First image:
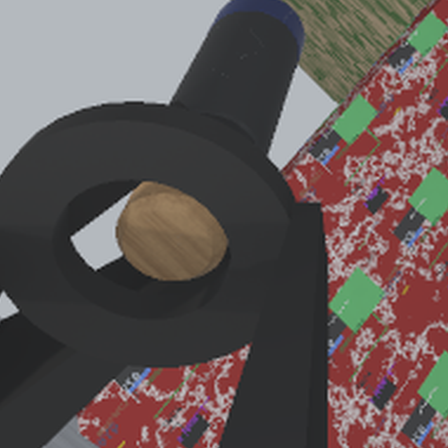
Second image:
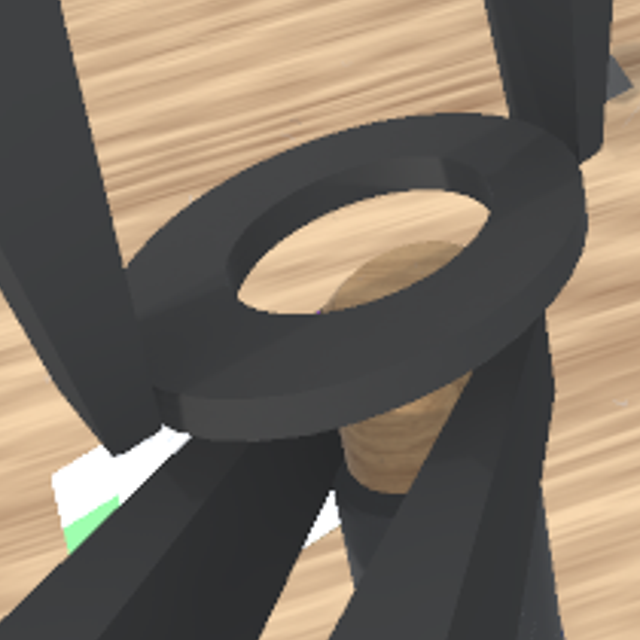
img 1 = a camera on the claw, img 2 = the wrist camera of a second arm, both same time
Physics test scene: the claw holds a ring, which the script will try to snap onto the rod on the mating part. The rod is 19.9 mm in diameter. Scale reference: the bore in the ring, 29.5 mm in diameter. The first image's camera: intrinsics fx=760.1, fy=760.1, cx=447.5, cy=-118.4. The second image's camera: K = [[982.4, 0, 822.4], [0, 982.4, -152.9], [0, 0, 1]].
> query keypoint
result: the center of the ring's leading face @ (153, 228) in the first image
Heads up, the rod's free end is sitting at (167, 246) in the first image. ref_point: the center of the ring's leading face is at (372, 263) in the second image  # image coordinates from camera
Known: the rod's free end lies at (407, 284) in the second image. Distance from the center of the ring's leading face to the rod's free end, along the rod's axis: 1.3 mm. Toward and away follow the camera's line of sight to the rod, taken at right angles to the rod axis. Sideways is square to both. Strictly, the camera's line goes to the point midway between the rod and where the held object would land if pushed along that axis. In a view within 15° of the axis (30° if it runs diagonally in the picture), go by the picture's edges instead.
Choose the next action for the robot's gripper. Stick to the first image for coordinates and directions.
Shift the ring 3.5 mm right and 4.3 mm farther from the camera. Then guide it straight on.
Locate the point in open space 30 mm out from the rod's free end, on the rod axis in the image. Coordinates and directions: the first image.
(94, 415)
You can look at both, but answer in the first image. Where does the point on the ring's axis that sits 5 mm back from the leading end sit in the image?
(142, 251)
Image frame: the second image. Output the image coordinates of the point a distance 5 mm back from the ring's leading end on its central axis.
(365, 228)
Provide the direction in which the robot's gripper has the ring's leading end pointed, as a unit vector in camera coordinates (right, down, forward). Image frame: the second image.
[0.05, 0.96, 0.27]
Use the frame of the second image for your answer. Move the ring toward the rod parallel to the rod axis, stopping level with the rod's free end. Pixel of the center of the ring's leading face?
(374, 272)
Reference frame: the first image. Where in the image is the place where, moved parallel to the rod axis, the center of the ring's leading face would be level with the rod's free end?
(156, 222)
